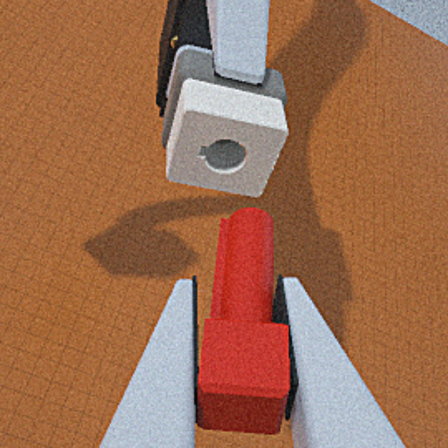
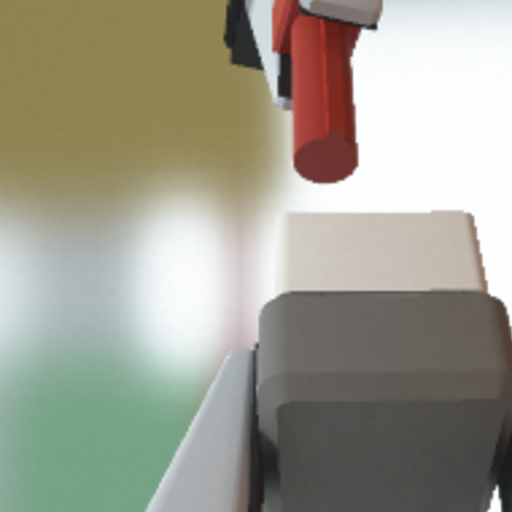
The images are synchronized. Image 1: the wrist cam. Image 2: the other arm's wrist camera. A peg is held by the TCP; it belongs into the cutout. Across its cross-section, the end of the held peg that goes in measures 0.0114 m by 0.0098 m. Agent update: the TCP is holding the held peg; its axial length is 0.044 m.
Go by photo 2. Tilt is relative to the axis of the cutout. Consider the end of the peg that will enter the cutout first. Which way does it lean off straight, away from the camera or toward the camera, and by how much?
Away from the camera, 7°
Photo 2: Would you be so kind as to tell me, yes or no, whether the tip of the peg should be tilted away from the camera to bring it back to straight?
No
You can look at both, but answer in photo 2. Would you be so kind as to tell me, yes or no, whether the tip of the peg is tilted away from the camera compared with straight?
Yes
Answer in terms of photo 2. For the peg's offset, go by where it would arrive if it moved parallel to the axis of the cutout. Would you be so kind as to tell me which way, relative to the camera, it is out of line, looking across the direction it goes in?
Away from the camera
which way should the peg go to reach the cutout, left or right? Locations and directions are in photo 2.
right
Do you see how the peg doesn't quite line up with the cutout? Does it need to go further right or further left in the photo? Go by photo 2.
It needs to go further right.
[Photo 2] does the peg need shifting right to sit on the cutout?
yes
